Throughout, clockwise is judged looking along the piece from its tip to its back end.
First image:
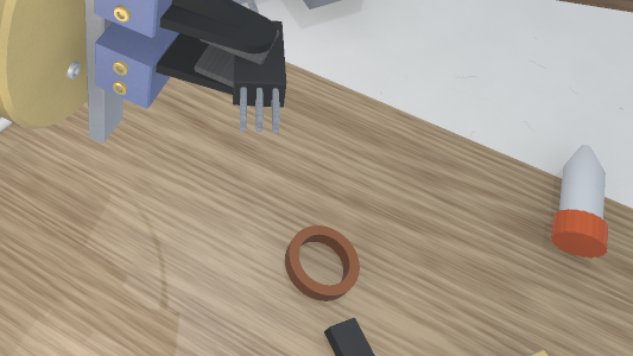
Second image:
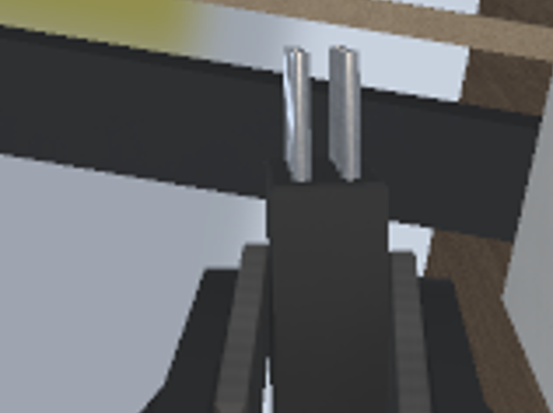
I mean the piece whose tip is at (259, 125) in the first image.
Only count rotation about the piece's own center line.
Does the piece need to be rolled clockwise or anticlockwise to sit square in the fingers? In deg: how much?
clockwise, 7°
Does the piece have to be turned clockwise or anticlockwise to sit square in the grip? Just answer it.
clockwise
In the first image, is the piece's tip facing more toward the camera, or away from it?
toward
